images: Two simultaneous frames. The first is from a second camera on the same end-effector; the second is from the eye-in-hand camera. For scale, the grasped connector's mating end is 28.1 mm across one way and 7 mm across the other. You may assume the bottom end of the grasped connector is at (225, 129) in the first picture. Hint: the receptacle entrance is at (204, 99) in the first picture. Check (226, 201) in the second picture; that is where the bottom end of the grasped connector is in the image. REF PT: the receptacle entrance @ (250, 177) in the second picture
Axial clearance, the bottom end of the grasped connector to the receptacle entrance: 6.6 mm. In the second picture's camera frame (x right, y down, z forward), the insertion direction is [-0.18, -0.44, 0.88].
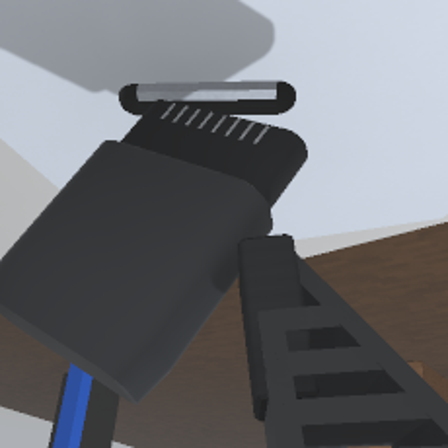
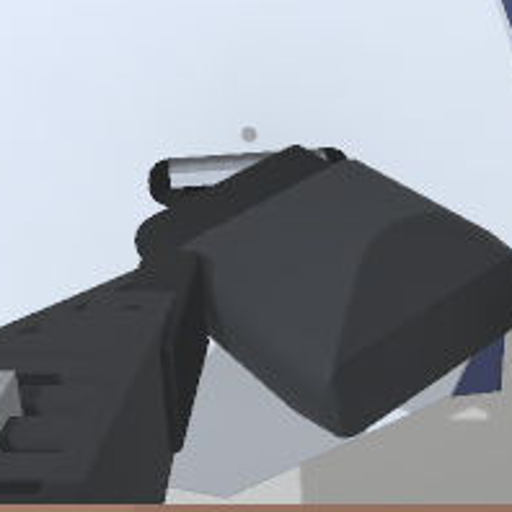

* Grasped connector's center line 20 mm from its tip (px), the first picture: (150, 223)
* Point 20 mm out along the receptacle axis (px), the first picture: (189, 203)
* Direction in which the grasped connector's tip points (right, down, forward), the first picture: [0.60, -0.76, 0.25]
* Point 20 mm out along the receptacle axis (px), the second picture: (264, 240)
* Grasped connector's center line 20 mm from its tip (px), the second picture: (311, 260)
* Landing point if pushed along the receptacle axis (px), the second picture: (223, 182)
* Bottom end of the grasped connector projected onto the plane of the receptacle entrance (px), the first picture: (228, 96)

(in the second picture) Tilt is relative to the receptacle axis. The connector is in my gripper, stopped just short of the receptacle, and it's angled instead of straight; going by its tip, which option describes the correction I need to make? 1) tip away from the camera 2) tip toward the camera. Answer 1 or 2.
1

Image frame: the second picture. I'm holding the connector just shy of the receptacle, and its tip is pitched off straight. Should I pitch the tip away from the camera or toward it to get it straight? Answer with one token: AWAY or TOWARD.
AWAY

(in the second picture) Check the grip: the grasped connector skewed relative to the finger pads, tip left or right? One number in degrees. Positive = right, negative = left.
-38

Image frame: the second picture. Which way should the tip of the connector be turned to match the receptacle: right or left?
Right

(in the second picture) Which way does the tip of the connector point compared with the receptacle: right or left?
Left

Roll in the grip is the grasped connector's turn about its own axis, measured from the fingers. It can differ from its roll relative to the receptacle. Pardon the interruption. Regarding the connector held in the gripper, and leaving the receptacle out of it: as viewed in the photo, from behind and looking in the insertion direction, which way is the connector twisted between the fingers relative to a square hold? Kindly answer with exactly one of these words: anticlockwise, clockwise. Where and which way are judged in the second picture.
anticlockwise

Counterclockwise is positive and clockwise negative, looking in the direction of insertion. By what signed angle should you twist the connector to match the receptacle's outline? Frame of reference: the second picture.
-11°

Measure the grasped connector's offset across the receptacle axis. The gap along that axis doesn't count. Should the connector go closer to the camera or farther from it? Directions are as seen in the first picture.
Farther

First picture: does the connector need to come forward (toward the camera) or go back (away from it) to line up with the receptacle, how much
back, 1.0 mm
